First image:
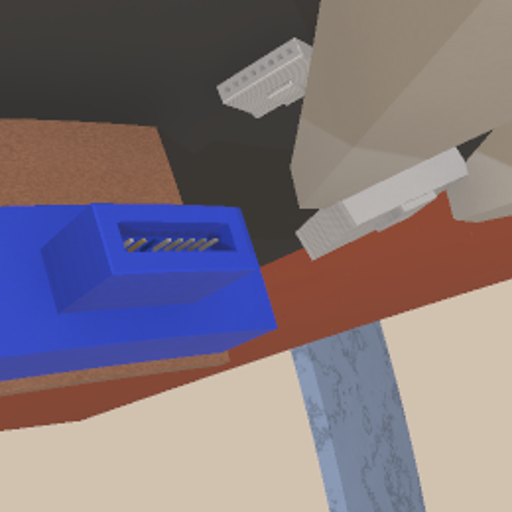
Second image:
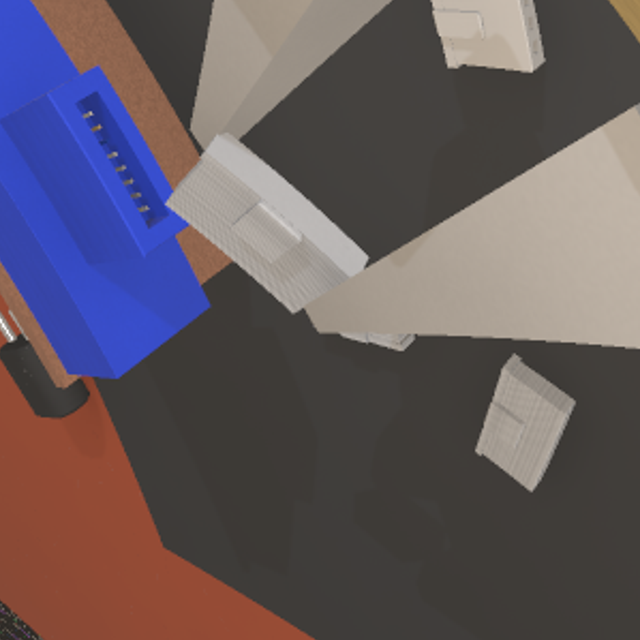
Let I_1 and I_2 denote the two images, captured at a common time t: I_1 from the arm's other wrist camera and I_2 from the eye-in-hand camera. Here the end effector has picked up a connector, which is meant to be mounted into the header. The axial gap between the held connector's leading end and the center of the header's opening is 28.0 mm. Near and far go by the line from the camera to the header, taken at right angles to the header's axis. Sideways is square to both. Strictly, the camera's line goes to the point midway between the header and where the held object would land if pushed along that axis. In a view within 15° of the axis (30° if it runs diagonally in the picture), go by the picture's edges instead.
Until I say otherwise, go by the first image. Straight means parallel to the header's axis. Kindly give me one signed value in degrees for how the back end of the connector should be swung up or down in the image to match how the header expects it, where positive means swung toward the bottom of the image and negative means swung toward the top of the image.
+8°
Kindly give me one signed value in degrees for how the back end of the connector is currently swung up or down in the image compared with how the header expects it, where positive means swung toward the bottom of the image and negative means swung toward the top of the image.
-8°
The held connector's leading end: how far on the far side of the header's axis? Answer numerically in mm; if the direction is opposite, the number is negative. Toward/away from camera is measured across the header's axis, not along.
13.4
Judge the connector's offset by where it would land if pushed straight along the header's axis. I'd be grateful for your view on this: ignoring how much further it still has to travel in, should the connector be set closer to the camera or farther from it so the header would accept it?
closer
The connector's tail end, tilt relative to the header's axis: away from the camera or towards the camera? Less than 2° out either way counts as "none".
Towards
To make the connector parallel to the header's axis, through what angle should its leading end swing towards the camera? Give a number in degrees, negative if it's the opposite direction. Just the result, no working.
19
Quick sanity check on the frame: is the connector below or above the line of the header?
Below
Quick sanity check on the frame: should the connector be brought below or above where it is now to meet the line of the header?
Above
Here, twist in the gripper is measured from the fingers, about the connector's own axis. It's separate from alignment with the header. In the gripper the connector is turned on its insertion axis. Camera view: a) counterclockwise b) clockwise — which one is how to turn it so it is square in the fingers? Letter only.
b
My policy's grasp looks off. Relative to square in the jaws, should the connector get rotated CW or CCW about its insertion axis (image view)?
CW
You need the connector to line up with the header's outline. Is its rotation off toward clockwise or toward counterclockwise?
It's off toward counterclockwise.
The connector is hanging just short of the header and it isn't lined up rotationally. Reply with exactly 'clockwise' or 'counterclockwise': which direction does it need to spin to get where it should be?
clockwise
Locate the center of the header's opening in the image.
(180,236)
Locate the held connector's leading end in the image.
(358,220)
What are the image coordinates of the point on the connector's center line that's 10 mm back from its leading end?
(386,198)
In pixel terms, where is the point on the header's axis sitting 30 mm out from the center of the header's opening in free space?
(286,166)
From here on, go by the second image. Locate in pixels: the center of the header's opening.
(124,159)
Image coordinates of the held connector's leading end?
(237,247)
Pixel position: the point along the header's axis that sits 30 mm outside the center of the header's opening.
(225,129)
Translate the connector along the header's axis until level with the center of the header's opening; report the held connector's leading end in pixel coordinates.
(141,258)
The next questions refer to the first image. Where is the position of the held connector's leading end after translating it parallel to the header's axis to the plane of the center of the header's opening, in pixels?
(257,273)
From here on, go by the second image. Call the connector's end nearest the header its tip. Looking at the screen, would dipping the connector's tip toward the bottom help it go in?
No
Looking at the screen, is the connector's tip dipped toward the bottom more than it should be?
Yes
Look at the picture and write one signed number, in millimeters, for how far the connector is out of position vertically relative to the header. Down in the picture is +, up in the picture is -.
+19.1 mm
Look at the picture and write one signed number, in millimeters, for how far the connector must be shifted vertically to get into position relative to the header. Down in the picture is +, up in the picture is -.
-19.1 mm
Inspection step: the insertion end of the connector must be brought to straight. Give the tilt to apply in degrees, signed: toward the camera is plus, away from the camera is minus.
6°
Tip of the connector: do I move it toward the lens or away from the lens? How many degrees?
Toward the lens, 6°
